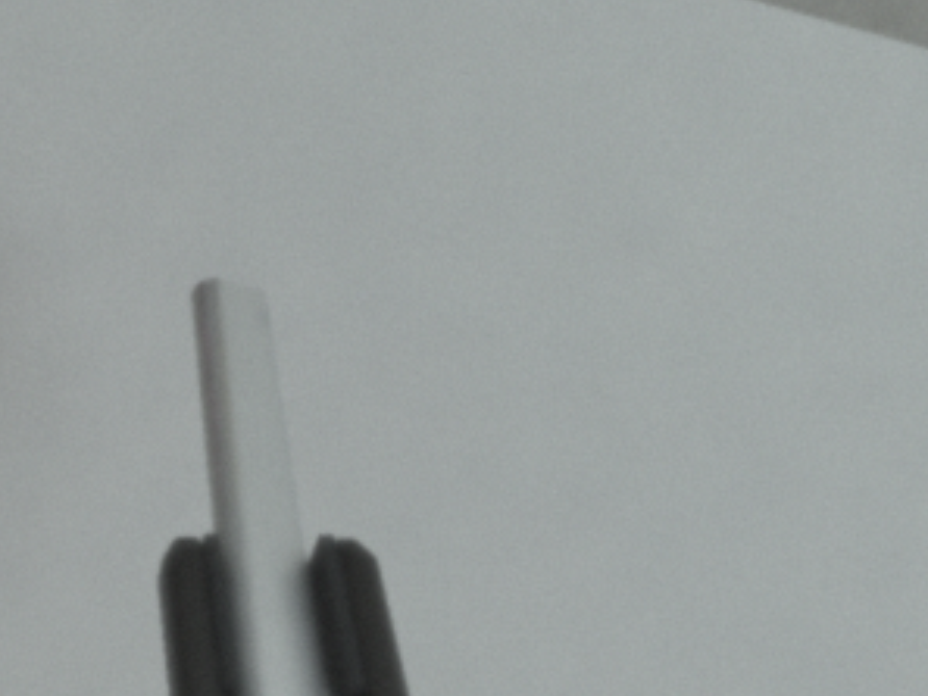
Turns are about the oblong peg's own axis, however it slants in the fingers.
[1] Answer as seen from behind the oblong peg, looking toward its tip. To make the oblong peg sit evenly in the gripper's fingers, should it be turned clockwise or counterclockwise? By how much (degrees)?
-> 14 degrees counterclockwise
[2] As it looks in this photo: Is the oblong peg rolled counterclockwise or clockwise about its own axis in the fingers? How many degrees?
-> 14 degrees clockwise
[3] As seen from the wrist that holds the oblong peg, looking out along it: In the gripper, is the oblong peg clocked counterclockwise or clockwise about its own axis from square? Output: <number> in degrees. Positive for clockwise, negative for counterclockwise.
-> +14
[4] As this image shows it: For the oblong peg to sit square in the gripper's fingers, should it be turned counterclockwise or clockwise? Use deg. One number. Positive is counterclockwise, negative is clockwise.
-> +14
